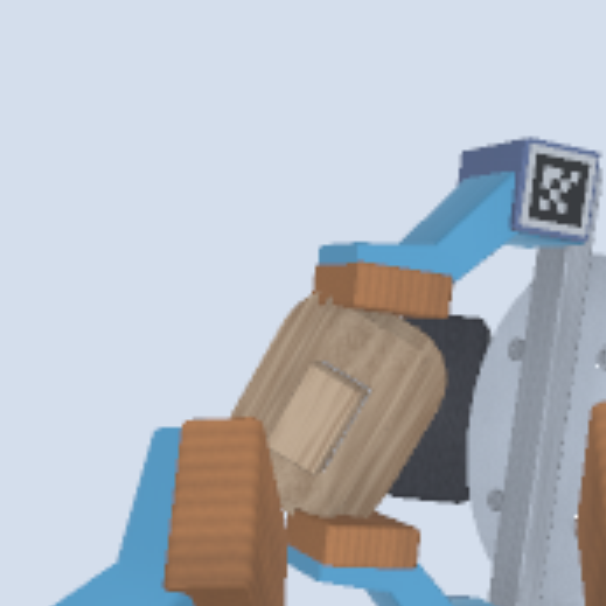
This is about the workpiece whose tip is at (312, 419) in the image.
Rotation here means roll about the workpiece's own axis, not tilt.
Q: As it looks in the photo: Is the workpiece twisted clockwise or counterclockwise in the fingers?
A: clockwise
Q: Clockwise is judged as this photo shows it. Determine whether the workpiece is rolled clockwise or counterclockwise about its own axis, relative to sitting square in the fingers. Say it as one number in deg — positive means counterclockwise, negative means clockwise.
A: -24
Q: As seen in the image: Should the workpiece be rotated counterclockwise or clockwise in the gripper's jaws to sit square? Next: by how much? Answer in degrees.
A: 24 deg counterclockwise
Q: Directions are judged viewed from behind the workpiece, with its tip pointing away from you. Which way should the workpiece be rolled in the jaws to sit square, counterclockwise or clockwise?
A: clockwise
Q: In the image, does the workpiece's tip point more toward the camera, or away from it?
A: toward
